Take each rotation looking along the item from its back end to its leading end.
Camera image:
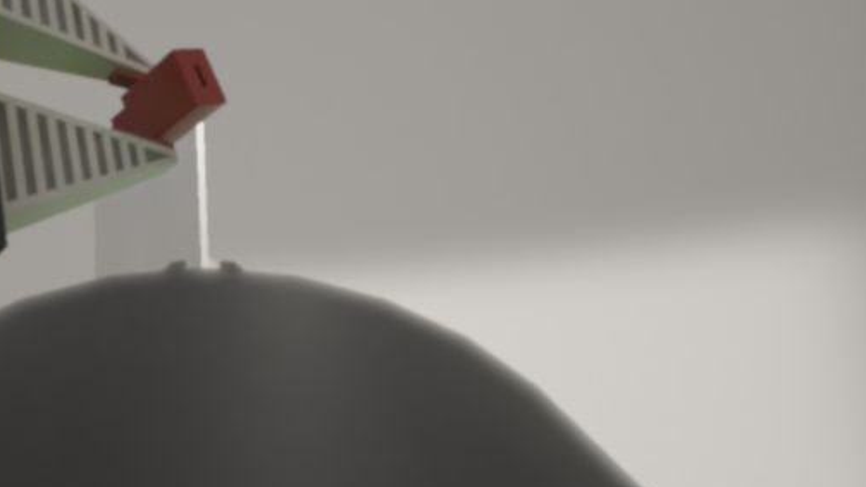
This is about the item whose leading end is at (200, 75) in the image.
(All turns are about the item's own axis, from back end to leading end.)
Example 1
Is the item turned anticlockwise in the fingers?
no
